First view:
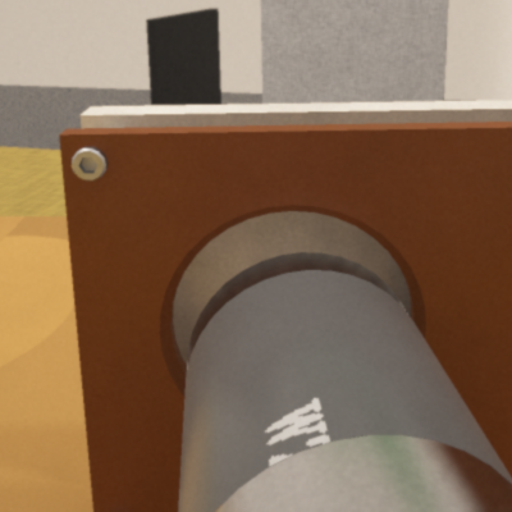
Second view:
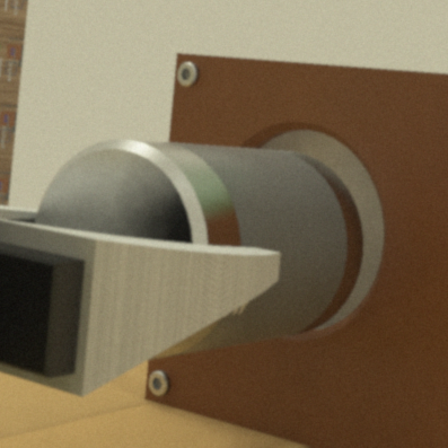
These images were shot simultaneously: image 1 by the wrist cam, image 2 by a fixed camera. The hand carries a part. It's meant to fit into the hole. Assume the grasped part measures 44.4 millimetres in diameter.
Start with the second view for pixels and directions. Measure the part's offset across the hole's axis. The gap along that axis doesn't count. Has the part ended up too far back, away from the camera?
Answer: No
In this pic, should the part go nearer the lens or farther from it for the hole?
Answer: Farther
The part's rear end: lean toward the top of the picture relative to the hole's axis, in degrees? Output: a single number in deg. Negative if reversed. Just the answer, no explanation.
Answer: +1
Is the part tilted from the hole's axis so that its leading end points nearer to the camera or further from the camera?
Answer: further
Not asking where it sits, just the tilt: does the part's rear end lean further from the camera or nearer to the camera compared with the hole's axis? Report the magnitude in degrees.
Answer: nearer, 5°
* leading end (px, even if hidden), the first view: (300, 355)
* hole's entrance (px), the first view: (293, 331)
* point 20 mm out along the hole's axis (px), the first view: (297, 391)
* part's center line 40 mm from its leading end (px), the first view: (340, 506)
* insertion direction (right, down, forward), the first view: [-0.02, -0.23, 0.97]
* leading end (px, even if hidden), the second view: (286, 242)
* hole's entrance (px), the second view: (293, 229)
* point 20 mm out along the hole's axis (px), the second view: (244, 233)
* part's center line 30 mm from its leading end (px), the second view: (218, 245)
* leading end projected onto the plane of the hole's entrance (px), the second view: (297, 241)
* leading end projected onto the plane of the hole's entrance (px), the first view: (299, 342)
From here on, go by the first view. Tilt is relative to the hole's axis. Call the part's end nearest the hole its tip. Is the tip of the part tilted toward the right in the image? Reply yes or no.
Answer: no
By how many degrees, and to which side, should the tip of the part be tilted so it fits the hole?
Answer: 5° to the right
